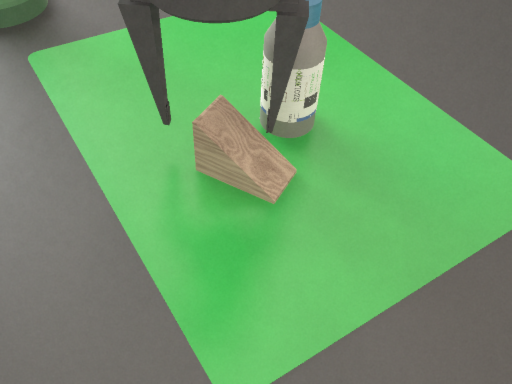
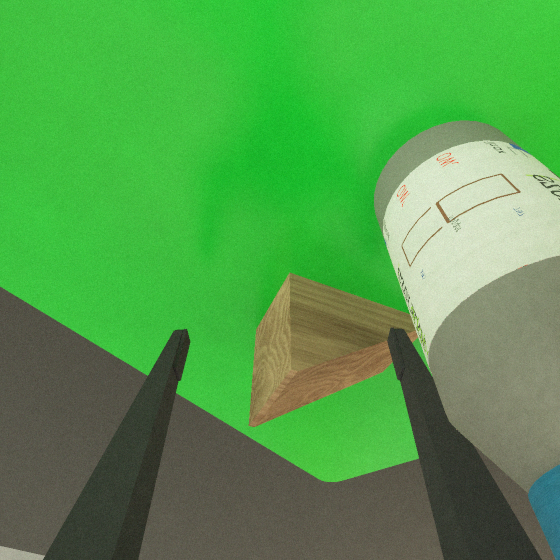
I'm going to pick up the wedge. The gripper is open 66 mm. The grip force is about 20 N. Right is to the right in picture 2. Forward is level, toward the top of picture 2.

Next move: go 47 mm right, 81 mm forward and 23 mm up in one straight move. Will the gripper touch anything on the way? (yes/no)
yes
